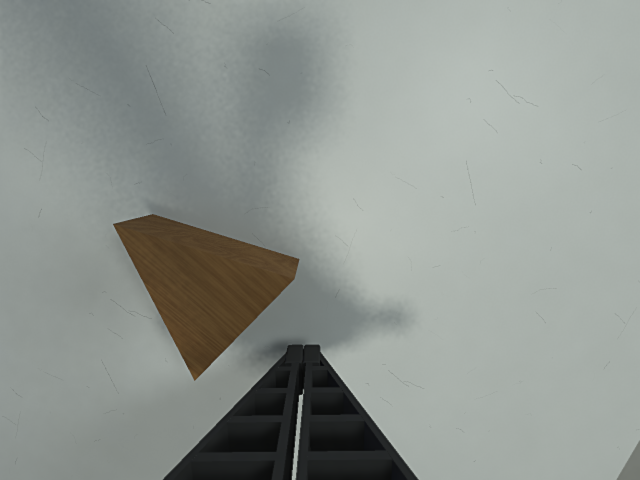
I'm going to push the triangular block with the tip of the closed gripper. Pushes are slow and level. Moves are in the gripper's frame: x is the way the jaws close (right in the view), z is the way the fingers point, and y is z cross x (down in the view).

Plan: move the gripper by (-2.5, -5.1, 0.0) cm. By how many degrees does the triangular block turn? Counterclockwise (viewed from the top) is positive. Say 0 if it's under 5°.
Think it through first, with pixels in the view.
The push goes from (304, 360) to (250, 265).
In the view, it goes mostly up.
The center of mass is at (213, 284).
The push's line passes right of the center of mass.
Pushing up, right of the center of mass, turns it counterclockwise.
Answer: 37
